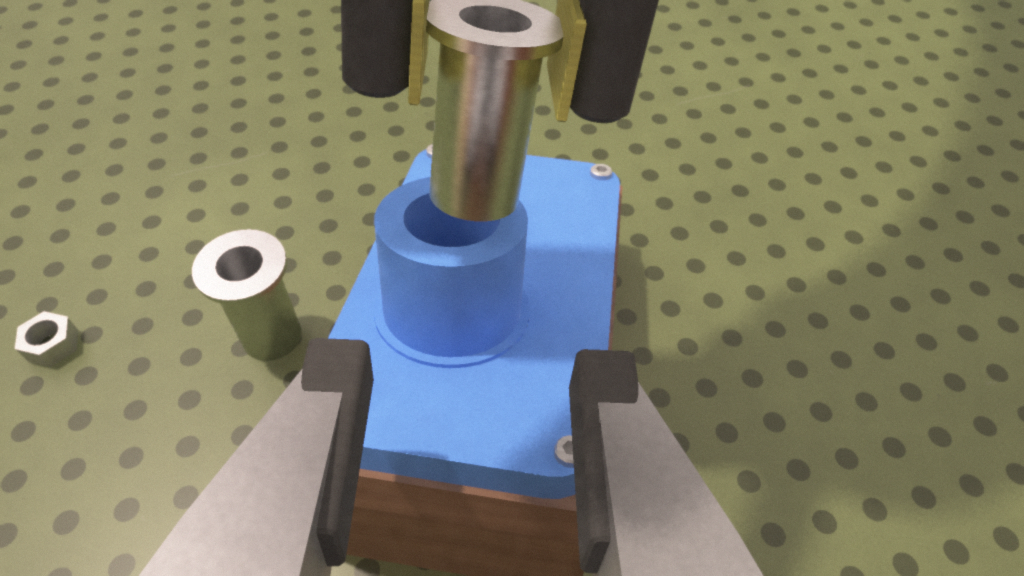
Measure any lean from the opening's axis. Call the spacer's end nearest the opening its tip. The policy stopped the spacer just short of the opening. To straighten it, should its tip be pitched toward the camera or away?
Its tip should be pitched away from the camera.
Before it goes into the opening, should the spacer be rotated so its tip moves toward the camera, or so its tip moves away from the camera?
It should be rotated so its tip moves away from the camera.
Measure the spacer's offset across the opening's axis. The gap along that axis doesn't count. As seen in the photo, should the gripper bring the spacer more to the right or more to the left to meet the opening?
It should bring it more to the left.
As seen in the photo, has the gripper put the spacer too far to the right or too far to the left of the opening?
It has put it too far to the right.
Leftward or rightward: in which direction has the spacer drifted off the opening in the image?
Rightward
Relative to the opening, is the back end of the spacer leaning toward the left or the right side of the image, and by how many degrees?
Toward the right side, 5 degrees
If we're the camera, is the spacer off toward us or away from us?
toward us
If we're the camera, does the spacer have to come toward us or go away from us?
away from us
